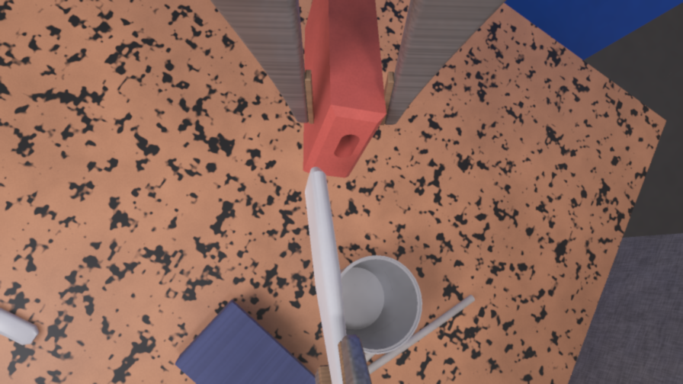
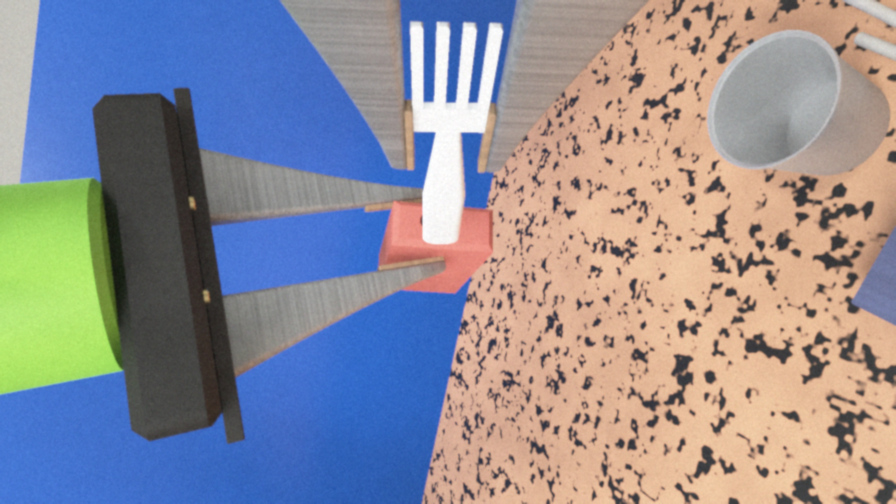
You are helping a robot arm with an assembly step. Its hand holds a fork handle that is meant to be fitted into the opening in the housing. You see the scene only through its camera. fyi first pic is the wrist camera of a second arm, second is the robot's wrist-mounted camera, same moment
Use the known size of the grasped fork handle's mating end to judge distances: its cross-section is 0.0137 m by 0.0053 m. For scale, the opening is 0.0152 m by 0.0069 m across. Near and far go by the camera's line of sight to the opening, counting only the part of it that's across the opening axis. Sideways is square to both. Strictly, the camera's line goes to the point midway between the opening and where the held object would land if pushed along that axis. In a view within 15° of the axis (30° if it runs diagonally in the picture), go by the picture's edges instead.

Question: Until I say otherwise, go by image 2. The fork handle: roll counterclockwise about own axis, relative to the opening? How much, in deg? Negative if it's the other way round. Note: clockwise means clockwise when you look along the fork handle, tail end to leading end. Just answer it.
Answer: 1
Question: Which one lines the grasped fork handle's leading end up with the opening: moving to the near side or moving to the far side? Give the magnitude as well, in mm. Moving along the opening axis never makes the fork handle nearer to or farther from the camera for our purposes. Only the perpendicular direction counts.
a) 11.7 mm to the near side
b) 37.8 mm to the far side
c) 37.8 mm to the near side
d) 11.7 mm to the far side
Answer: d
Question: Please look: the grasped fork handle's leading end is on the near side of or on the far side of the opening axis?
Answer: near side
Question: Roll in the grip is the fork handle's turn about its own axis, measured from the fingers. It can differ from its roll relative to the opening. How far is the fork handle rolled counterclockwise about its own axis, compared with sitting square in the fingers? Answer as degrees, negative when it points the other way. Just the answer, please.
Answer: 2
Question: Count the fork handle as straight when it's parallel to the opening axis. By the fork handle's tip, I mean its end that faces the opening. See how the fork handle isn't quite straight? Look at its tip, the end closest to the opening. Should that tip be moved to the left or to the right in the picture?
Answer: Left
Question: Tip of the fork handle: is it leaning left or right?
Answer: Right.
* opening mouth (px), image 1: [346, 146]
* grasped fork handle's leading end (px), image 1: [313, 174]
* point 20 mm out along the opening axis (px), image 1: [348, 195]
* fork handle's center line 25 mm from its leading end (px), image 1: [322, 238]
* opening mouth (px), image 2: [438, 221]
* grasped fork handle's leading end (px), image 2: [440, 240]
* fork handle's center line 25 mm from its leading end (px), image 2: [442, 213]
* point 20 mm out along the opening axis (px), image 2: [446, 204]
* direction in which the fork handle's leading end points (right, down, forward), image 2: [-0.04, 0.35, 0.94]
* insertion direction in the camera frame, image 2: [-0.19, 0.28, 0.94]
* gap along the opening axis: 14.2 mm
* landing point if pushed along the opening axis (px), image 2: [434, 250]
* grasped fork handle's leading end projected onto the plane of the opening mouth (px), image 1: [313, 140]
